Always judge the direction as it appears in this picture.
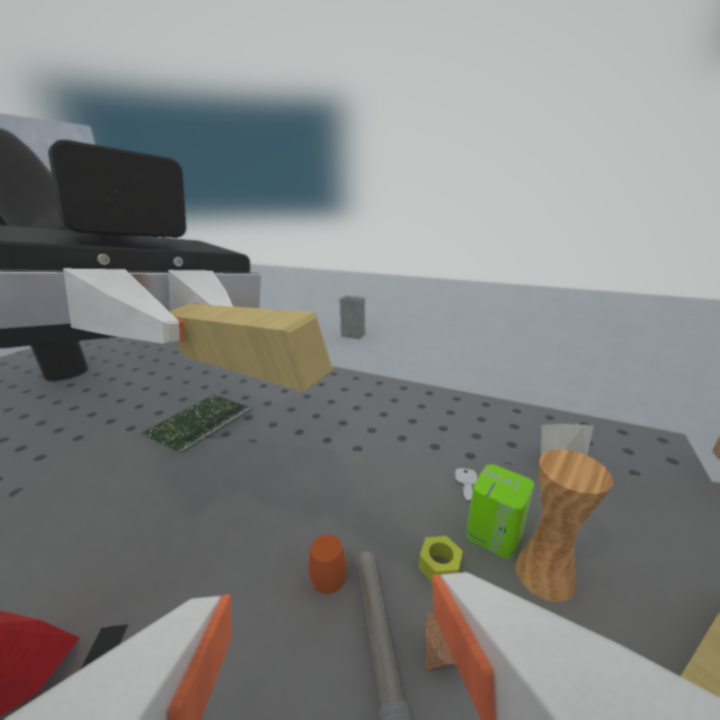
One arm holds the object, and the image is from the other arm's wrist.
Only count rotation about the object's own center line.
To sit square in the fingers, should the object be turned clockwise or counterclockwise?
Clockwise
